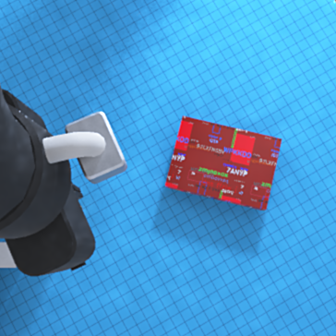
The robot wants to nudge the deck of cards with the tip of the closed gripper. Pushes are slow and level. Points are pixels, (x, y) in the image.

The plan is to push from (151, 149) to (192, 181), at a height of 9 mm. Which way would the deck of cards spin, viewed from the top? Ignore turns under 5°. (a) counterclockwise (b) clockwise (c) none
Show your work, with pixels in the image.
In the image, it goes mostly right.
The center of mass is at (223, 163).
The push's line passes below the center of mass.
Pushing right, below the center of mass, turns it counterclockwise.
Answer: a
